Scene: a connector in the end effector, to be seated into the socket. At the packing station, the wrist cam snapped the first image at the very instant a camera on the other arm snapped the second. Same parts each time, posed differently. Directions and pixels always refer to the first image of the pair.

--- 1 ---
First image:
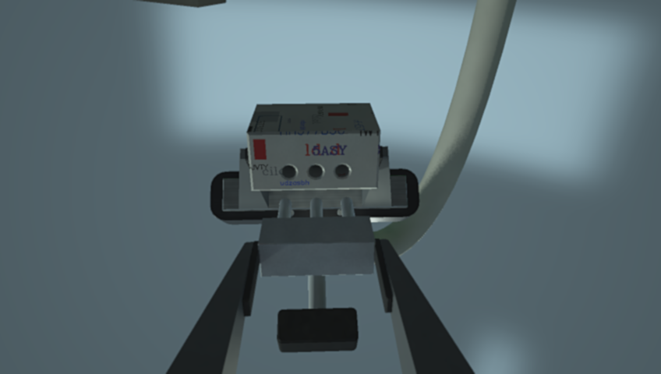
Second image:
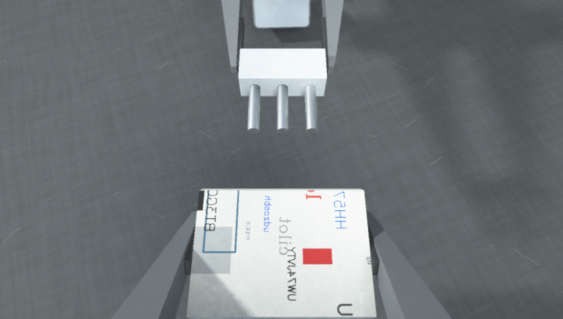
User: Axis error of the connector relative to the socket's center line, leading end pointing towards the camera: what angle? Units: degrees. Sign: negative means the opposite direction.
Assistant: 0
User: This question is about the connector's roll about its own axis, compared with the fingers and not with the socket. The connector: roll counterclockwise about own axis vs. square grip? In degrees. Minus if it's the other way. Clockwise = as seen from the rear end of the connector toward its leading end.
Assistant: 0
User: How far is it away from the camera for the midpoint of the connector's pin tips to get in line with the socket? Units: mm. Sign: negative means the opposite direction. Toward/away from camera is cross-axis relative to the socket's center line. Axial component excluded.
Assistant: 0.0
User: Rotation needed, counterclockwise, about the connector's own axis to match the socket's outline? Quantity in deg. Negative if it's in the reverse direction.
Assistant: 0
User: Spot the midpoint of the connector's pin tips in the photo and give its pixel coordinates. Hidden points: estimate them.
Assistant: (316, 202)
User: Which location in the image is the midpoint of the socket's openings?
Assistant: (315, 171)
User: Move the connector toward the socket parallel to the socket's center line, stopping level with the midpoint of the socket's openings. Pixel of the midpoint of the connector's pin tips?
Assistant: (315, 171)

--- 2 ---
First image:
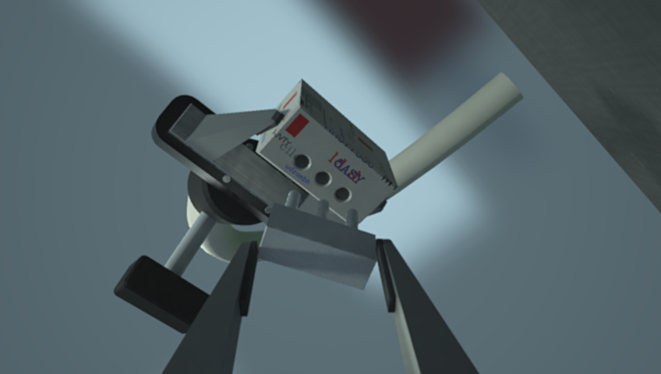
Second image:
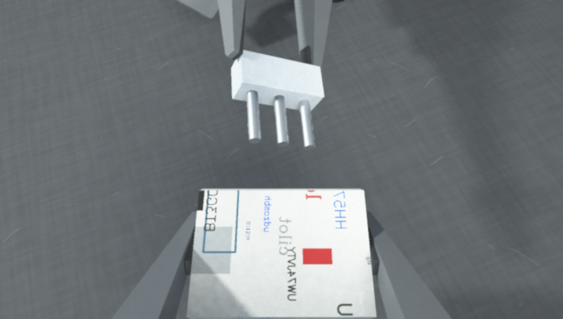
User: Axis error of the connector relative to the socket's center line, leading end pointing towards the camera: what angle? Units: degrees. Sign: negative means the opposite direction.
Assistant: -2
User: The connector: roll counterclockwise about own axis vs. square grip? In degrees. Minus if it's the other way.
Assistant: -19
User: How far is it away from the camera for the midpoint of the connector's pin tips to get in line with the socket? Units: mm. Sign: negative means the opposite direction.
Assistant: -0.3
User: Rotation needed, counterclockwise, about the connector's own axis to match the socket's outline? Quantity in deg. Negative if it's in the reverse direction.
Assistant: -24
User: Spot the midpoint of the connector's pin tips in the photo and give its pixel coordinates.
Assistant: (323, 204)
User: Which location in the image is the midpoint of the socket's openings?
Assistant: (322, 179)
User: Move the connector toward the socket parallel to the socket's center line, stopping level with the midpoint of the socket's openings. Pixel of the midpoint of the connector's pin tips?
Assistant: (322, 179)

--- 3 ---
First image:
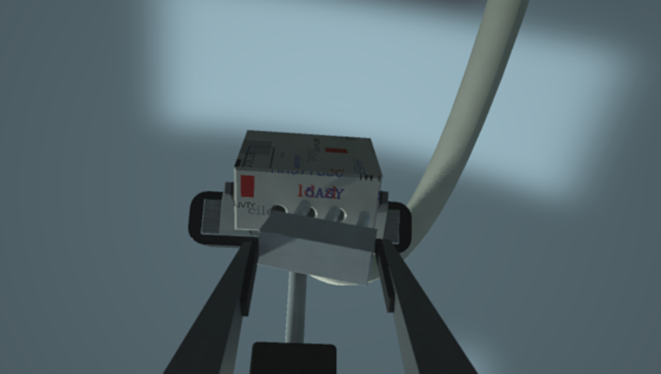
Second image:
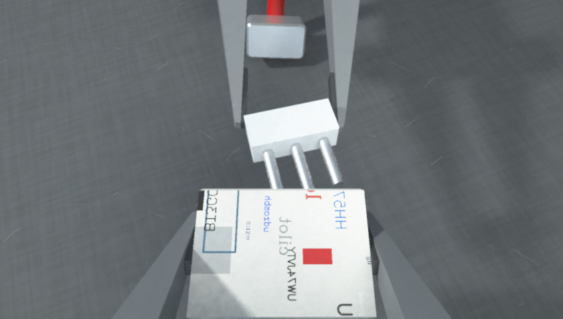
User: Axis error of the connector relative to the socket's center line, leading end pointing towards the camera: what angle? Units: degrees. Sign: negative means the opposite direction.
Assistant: -6
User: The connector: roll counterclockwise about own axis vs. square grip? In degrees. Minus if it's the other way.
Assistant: -6
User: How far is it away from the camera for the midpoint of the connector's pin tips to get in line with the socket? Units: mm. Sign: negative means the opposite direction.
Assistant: 3.8
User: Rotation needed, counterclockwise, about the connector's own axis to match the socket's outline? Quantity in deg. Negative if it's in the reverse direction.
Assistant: 1
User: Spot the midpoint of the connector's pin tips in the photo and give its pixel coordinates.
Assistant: (334, 210)
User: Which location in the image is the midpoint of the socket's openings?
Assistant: (307, 214)
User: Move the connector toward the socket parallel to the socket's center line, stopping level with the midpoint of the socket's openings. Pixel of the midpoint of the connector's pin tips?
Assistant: (334, 205)

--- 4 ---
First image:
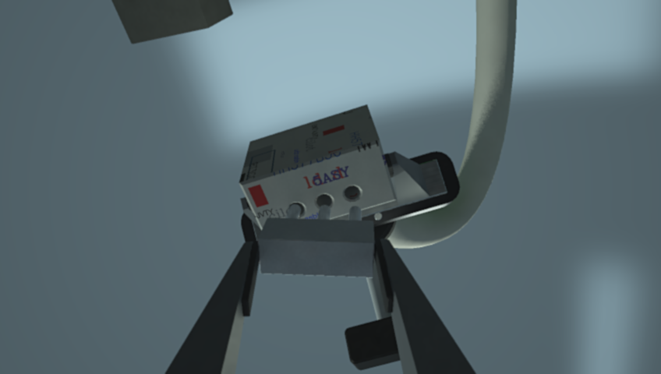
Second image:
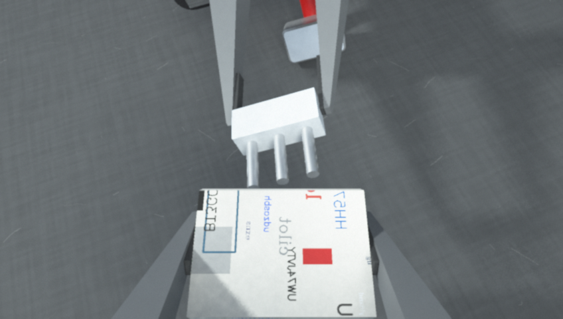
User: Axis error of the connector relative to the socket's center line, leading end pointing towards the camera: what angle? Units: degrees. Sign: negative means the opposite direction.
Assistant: -8
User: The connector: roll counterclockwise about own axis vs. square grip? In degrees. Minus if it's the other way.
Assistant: 0
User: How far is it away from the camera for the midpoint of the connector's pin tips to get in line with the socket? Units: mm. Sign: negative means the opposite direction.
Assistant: -0.2
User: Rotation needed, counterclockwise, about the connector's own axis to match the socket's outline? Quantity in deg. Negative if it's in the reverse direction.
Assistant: 18
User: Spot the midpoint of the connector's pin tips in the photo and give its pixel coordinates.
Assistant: (325, 210)
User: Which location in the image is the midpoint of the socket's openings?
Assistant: (324, 201)
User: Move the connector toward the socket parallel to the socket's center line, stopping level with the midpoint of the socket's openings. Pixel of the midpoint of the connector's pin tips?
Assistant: (324, 202)

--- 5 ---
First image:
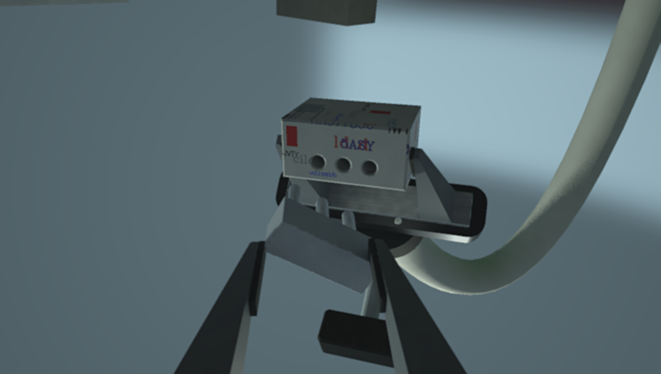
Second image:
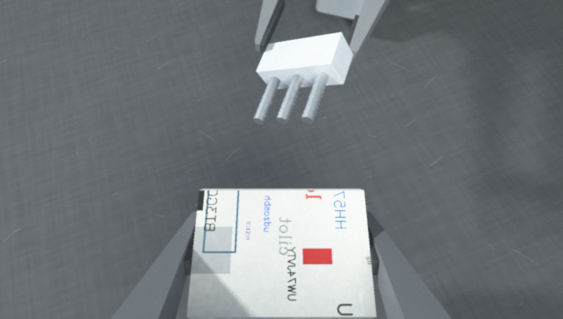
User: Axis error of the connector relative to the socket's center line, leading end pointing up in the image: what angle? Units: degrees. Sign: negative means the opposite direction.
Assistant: 3
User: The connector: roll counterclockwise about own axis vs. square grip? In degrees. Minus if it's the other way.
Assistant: -30
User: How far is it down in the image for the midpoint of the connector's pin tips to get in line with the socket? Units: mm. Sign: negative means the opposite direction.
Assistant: -4.2
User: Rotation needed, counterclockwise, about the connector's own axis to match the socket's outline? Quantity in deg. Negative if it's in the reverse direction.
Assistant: 30
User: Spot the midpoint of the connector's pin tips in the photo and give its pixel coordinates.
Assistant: (321, 202)
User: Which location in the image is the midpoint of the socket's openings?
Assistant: (343, 165)
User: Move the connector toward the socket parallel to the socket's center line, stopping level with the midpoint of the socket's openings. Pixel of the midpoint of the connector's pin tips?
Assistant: (342, 173)
